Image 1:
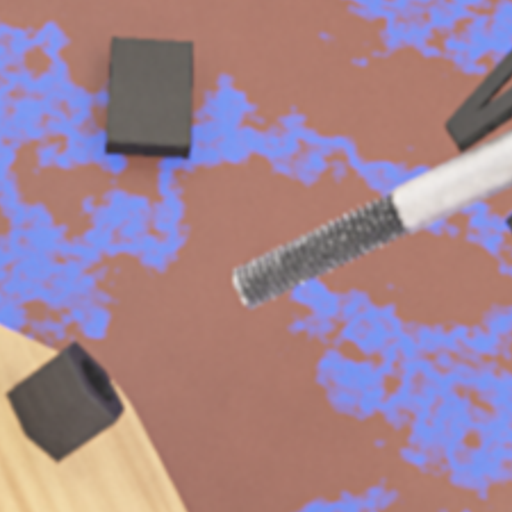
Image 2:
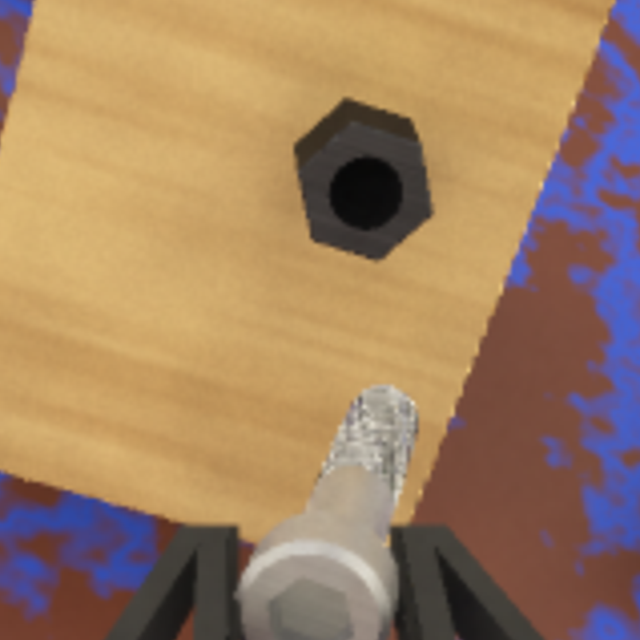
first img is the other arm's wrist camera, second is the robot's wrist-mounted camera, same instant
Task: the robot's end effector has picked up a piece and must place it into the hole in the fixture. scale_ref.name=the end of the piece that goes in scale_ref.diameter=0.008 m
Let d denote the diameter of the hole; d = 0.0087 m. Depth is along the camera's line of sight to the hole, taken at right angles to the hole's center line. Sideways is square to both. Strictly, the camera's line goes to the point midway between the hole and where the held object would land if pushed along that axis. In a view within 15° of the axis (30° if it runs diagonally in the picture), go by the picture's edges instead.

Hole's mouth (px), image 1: (96,380)
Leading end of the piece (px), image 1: (242,289)
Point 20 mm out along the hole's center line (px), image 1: (193,310)
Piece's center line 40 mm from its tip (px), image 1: (470,178)
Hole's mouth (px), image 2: (365,193)
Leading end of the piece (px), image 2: (383,420)
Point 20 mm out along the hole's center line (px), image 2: (378,242)
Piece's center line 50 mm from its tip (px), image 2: (321,588)
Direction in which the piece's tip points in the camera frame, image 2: [0.18, -0.34, 0.92]
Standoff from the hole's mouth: 26 mm
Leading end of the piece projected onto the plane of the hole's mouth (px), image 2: (367,339)
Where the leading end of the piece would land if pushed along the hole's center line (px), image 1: (125,372)
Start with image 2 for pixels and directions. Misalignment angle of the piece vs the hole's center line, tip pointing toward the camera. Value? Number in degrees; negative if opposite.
-9
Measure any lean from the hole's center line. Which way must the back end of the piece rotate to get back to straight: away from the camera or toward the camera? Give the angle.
Away from the camera, 9°
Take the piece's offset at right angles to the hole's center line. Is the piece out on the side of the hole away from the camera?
Yes
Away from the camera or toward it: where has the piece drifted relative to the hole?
Away from it
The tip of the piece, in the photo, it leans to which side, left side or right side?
right
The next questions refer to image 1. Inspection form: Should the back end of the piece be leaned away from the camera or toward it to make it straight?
The back end should be leaned 8° away from the camera.
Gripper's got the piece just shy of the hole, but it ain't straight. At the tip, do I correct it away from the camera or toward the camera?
Toward
